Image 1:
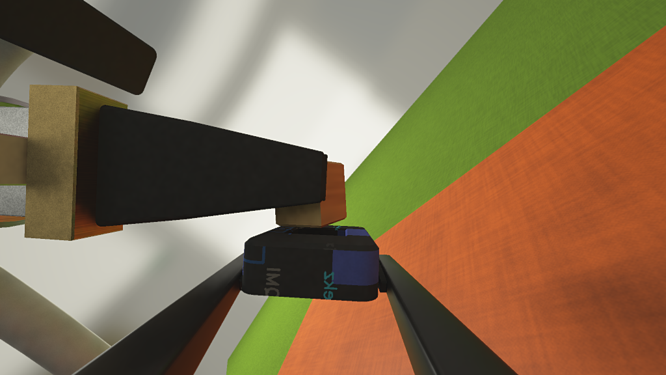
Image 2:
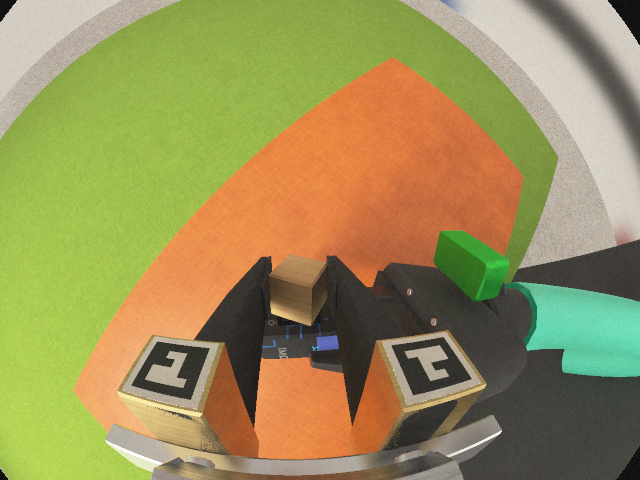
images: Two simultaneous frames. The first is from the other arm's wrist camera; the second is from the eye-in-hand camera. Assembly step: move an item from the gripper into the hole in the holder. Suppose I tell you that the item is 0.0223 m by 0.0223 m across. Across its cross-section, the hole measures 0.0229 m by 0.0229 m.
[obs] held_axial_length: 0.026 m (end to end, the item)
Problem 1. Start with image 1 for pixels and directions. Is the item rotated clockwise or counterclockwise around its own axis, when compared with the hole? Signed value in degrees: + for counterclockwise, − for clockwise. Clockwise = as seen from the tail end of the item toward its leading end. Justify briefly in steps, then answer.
Across its leading end, its midline runs from (294, 221) to (333, 223)
Matched to the hole, that would run from (289, 223) to (336, 221)
So it's rolled about 25° clockwise
Final answer: -25
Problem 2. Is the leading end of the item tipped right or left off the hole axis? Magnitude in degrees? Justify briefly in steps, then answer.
Leading end at (312, 222)
10 mm back along its center line: (311, 199)
If it were straight, that would be at (313, 199)
The difference has a component of 2.2 px left
At about 2.29 px/mm, that's 2.2 / 2.29 = 1.0 mm
Its tail end leans asin(1.0 / 10) = 6° that way, so its leading end points right
Final answer: 6 degrees right
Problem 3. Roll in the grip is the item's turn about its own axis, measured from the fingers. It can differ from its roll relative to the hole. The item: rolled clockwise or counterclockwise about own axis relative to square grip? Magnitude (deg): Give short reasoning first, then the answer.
Across its leading end, its midline runs from (294, 221) to (333, 223)
Square in the fingers, that would run from (290, 223) to (336, 221)
So it's rolled about 25° clockwise
Final answer: 25 degrees clockwise
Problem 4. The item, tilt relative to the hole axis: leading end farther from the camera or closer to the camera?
Farther
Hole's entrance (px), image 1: (319, 230)
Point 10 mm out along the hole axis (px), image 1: (319, 207)
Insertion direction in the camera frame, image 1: [-0.04, 1.00, -0.06]
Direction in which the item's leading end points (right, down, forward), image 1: [0.05, 1.00, 0.01]
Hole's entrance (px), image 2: (299, 309)
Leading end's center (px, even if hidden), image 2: (299, 308)
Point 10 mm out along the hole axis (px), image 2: (298, 295)
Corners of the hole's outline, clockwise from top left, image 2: (280, 299), (318, 296), (322, 321), (277, 324)
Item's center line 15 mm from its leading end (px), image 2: (299, 285)
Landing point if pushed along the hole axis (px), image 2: (300, 312)
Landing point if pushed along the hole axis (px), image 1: (312, 230)
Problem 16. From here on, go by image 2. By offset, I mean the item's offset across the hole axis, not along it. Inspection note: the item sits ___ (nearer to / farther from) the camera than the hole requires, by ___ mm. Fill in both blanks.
Nearer to, 2.8 mm
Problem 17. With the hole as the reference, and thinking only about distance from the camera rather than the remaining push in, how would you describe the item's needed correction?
Further from the camera
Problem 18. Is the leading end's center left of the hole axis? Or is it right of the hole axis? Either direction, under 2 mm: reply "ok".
ok
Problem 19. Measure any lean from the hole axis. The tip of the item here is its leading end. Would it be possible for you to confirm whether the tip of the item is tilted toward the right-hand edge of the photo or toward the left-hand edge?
It is tilted toward the left-hand edge.
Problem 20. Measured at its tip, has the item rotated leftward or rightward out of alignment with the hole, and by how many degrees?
Leftward, 4°
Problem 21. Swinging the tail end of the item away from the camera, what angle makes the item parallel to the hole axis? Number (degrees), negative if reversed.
5
